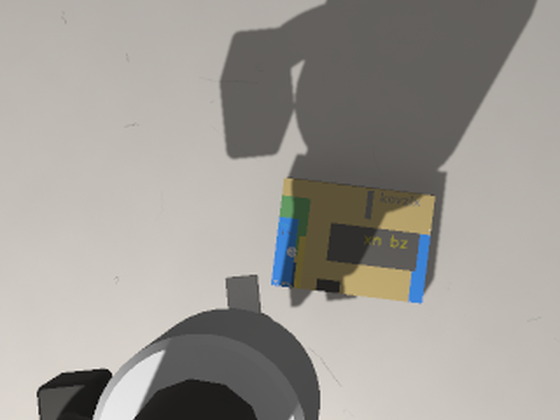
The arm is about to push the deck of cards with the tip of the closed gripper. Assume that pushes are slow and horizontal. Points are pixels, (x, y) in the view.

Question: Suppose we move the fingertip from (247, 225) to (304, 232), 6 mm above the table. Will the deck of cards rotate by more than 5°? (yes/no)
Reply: no
